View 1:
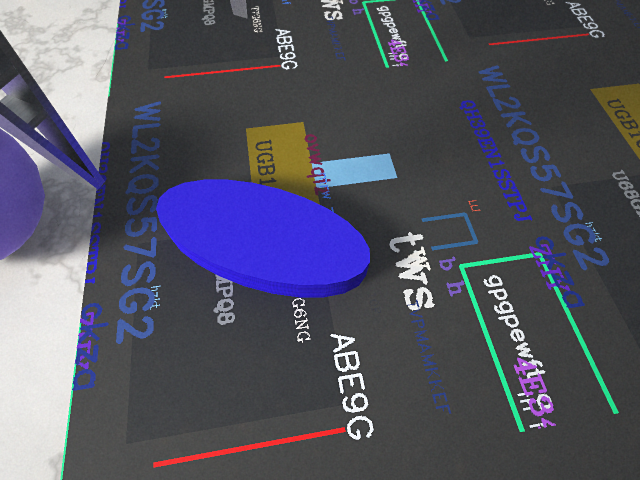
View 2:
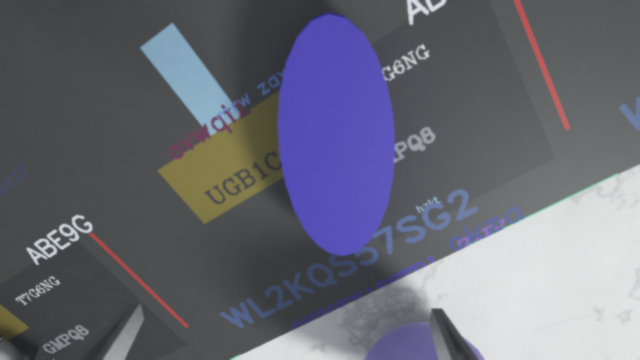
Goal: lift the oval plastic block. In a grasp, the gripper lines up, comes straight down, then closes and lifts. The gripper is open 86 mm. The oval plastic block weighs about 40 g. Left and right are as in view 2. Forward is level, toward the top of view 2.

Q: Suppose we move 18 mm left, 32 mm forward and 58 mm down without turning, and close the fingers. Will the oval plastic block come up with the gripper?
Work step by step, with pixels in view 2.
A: Open fingertips: (141, 143) and (360, 146)
Their height above the table: 5 mm
Way in: a finger hits the oval plastic block at (369, 161).
Answer: No.
